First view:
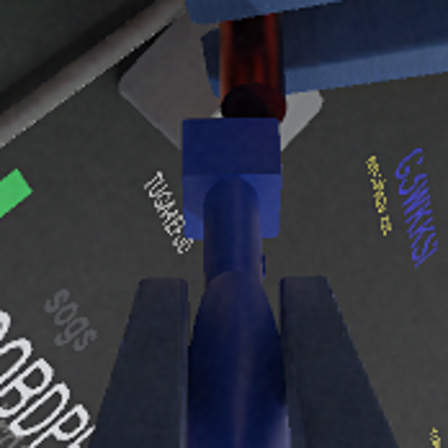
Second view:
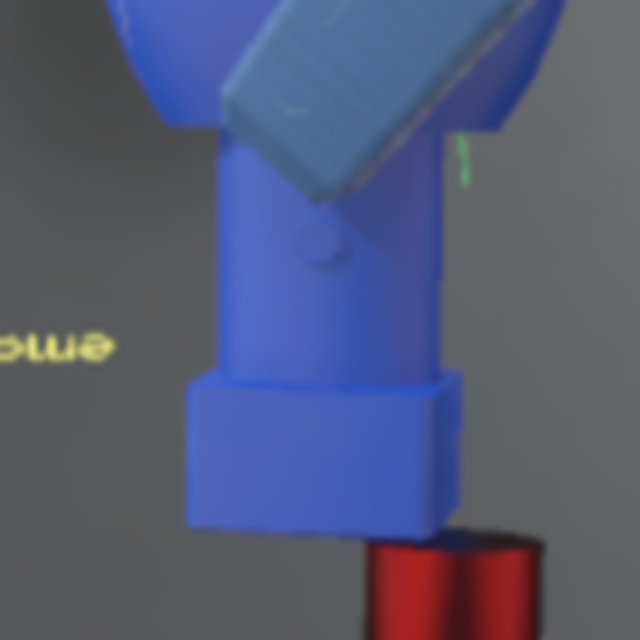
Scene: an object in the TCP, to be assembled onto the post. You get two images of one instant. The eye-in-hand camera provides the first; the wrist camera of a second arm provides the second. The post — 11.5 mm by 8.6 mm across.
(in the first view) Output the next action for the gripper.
Move the object 3 mm to the right and 9 mm nearer to the camera. Then slide it straight on.
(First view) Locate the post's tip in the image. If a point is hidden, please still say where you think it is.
(253, 109)
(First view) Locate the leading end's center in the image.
(230, 150)
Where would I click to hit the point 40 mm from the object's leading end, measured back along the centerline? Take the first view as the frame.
(236, 420)
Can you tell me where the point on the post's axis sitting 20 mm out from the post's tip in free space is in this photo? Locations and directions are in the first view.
(258, 240)
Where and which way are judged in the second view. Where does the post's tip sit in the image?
(454, 540)
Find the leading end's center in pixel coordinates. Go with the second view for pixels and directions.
(327, 519)
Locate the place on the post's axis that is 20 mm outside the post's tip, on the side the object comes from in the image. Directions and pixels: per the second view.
(461, 220)
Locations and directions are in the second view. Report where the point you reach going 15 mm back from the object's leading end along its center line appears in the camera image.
(329, 286)
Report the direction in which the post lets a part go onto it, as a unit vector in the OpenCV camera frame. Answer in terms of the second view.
[-0.02, 0.97, 0.23]
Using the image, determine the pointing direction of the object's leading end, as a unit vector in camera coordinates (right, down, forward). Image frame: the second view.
[-0.02, 0.97, 0.23]
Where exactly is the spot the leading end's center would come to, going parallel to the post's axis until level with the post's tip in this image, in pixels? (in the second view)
(327, 524)
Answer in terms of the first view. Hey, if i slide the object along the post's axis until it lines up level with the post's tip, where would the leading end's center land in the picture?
(230, 148)
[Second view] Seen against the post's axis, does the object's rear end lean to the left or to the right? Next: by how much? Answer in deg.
0 deg
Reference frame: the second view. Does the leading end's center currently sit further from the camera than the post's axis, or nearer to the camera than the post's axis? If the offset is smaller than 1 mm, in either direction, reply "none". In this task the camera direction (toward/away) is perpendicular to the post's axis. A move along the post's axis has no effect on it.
Further
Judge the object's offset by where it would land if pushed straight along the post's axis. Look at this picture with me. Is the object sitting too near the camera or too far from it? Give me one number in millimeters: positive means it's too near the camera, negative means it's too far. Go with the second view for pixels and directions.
-4 mm
